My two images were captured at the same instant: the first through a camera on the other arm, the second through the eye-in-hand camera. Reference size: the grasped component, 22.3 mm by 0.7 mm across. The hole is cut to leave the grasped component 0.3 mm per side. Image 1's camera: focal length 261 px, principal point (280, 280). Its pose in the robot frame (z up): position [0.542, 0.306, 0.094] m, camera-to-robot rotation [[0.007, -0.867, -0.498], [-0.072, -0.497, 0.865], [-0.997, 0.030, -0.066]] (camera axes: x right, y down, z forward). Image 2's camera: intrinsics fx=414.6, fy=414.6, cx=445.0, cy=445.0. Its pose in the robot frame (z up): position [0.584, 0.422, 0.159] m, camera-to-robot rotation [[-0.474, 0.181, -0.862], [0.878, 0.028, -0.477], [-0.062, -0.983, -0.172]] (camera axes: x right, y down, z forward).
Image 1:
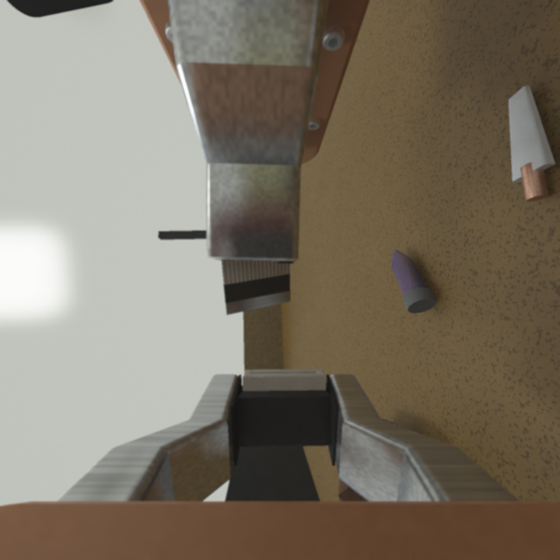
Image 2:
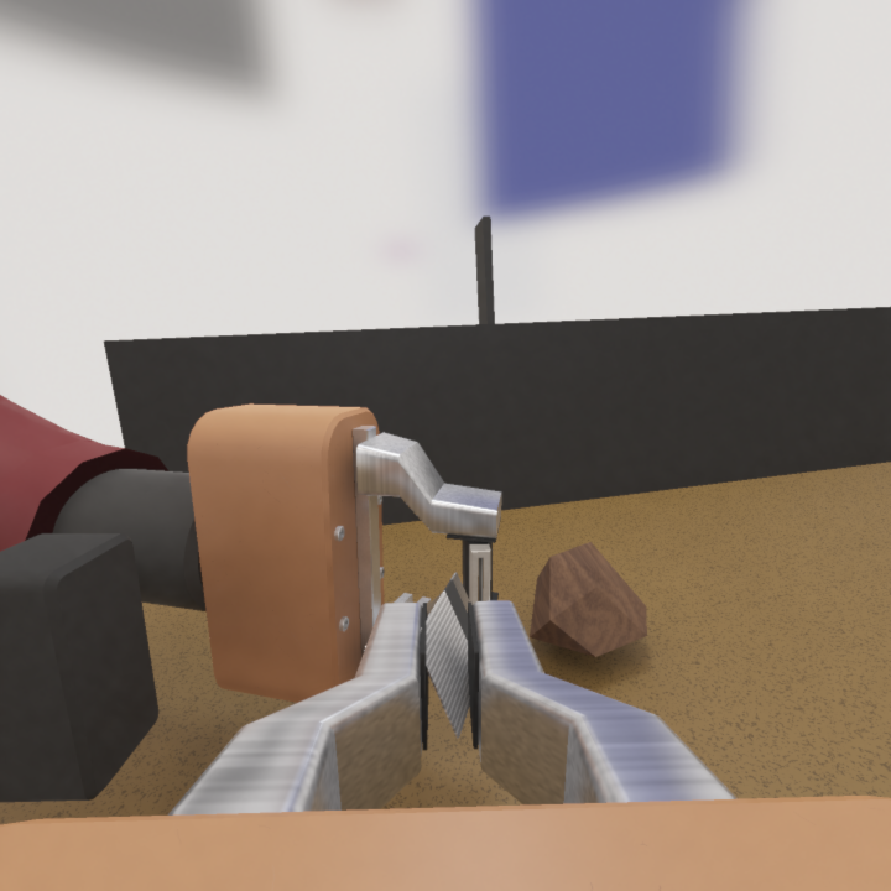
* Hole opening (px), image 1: (284, 372)
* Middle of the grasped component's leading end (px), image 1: (259, 307)
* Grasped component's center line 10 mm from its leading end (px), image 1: (258, 278)
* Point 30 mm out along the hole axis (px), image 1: (283, 285)
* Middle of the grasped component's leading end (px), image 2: (472, 609)
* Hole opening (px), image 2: (480, 590)
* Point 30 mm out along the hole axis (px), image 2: (492, 653)
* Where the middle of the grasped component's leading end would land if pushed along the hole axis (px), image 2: (466, 568)
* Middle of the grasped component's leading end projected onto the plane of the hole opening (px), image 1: (260, 377)
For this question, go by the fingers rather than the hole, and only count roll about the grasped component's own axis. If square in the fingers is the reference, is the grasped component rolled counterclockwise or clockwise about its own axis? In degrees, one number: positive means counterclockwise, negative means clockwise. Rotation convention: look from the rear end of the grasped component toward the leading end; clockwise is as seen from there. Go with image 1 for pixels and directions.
24
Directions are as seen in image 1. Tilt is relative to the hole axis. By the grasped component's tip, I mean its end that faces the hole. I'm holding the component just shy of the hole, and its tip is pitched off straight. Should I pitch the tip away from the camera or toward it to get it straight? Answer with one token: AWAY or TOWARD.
TOWARD
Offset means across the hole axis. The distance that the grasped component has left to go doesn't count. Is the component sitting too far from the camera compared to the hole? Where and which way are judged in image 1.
No
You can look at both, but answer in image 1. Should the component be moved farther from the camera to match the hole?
Yes
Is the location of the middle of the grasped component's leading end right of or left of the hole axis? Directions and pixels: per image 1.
Left
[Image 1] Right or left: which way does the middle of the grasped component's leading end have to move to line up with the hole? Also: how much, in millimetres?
Right, 8.1 mm
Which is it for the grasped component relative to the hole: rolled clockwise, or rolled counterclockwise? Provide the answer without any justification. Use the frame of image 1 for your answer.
Counterclockwise
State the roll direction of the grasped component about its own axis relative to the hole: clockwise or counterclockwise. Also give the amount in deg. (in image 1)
Counterclockwise, 24°
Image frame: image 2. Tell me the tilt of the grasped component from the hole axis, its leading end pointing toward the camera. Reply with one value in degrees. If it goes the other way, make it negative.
-4
